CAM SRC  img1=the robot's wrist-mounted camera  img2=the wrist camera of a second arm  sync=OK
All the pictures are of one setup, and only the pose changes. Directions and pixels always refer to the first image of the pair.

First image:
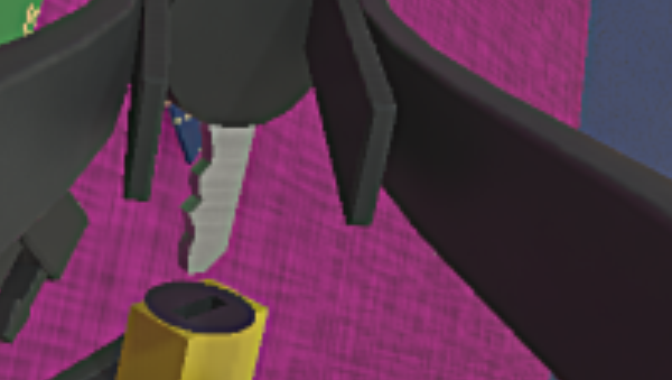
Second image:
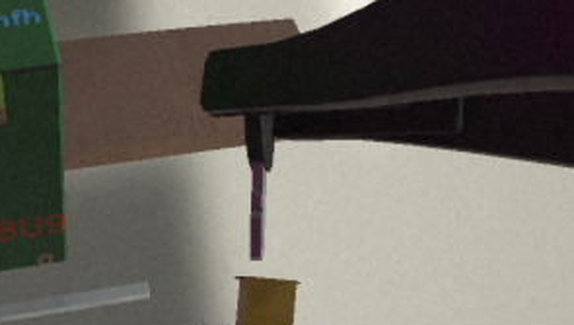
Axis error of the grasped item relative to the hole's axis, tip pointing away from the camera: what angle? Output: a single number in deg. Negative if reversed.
-6
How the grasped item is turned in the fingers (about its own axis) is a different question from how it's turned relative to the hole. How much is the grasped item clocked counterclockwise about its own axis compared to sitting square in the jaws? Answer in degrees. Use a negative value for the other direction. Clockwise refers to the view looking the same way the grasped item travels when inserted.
32
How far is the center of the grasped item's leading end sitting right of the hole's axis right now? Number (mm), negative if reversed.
-2.0
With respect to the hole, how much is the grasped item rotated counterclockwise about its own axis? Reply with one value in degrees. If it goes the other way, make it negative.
-15
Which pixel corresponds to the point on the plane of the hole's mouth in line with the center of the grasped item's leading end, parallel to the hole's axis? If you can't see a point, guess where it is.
(184, 298)

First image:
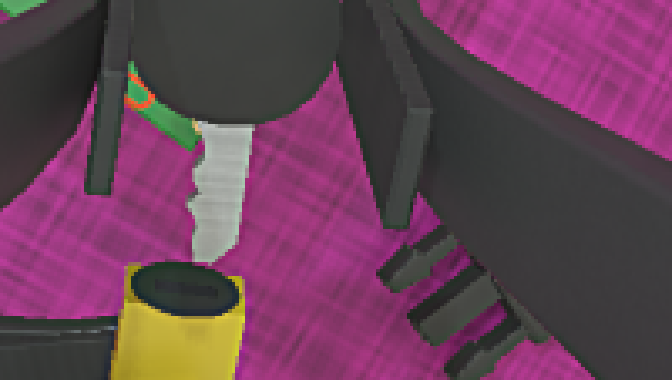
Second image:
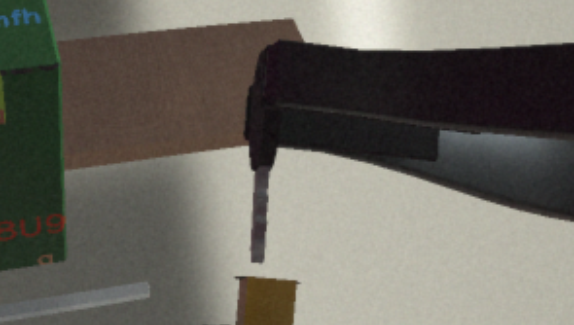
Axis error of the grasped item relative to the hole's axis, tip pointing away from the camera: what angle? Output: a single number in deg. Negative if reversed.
-2
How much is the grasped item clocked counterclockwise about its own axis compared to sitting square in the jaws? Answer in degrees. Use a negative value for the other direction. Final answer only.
0
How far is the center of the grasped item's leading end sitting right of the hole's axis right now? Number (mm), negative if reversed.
1.4
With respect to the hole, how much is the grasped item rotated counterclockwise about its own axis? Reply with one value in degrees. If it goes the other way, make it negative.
0
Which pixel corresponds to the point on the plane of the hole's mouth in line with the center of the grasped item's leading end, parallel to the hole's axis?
(198, 282)
